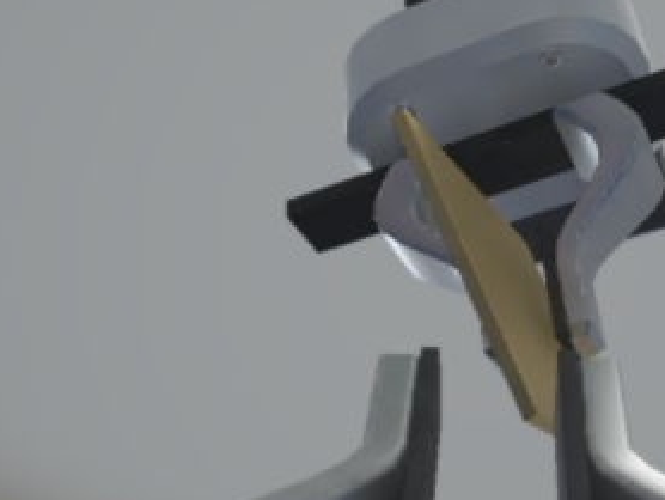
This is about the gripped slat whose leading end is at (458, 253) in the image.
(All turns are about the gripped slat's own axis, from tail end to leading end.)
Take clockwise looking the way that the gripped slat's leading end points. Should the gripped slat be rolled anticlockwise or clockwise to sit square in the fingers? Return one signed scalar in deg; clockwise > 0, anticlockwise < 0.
-11
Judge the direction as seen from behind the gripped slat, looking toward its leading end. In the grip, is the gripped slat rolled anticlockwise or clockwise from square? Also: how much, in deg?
11° clockwise
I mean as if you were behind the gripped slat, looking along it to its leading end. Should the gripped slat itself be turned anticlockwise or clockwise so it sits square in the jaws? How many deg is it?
11° anticlockwise
